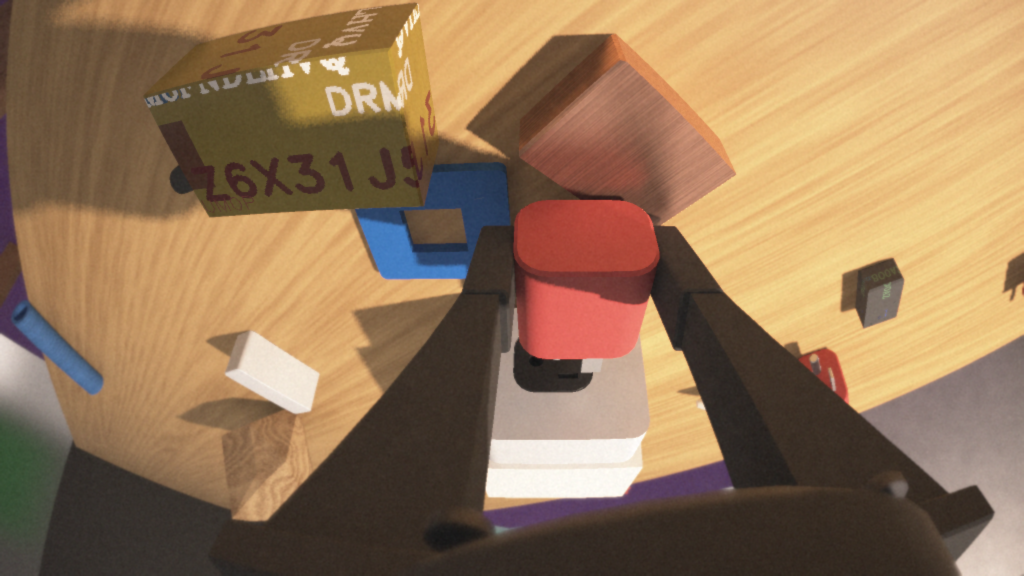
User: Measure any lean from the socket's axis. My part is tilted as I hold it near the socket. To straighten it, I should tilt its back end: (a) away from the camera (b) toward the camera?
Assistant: b
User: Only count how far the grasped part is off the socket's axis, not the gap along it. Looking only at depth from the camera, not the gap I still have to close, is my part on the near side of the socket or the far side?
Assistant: It's on the near side.
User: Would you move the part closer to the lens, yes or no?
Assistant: No
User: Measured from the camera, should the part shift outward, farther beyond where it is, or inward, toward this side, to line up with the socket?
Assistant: Outward
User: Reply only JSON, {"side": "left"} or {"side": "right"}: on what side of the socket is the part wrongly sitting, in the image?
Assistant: {"side": "right"}
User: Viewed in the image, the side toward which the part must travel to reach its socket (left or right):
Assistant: Left
